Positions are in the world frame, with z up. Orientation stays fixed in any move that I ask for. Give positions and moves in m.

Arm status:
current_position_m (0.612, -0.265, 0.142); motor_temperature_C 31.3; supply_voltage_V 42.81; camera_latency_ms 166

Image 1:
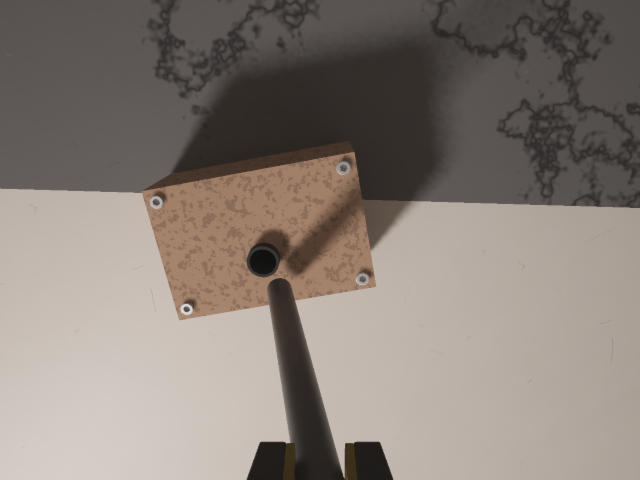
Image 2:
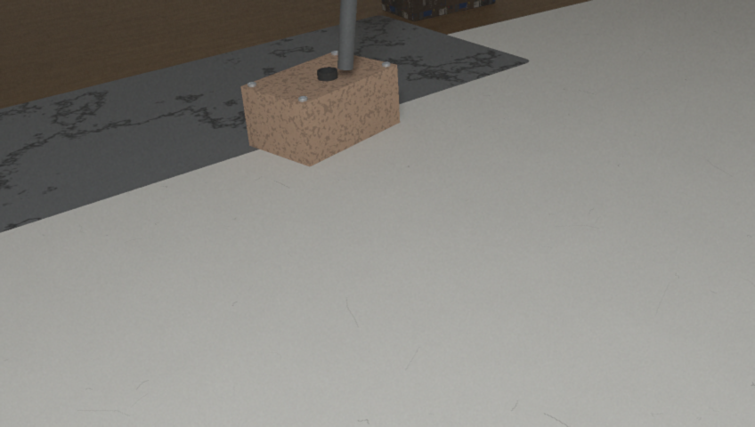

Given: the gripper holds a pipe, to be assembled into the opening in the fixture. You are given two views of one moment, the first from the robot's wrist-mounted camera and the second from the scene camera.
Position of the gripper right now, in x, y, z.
(0.612, -0.265, 0.142)

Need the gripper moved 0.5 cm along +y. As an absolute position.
(0.612, -0.260, 0.142)
